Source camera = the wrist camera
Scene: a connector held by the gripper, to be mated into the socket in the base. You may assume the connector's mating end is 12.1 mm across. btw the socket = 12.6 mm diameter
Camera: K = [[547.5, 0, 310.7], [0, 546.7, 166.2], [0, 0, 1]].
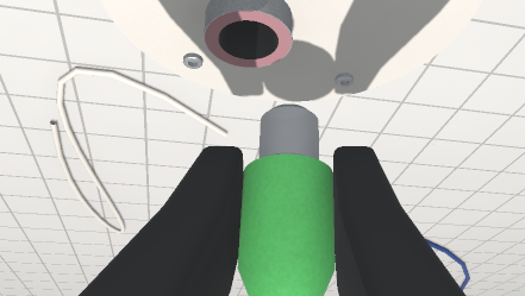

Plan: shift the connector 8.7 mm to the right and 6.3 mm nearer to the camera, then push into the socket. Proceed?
Not yet. That move goes the wrong way. Move the connector 8.7 mm to the left and 6.3 mm nearer to the camera. Then slide it straight in.
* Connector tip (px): (289, 114)
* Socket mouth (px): (248, 40)
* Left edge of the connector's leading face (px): (269, 114)
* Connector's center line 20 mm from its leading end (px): (287, 203)
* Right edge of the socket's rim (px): (278, 41)
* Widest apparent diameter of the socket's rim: 60 px
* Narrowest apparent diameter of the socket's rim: 39 px
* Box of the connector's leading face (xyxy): [269, 103, 309, 125]
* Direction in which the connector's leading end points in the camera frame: [0.00, -0.89, 0.45]
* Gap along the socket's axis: 14.1 mm
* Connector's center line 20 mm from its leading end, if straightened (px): (290, 203)
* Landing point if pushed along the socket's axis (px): (289, 60)
